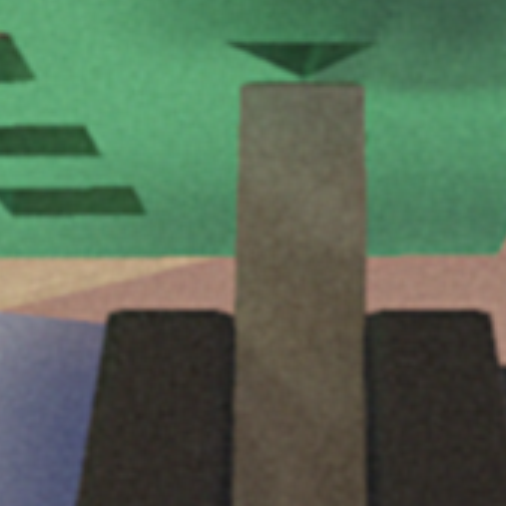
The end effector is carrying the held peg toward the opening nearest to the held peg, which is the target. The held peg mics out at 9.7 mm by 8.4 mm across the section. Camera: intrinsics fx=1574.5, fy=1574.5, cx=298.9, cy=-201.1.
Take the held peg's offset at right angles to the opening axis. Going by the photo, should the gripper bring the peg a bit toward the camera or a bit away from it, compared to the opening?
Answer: A bit toward the camera, 3.1 mm.

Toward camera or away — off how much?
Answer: 3.1 mm away from the camera.

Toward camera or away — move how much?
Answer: 3.1 mm toward the camera.
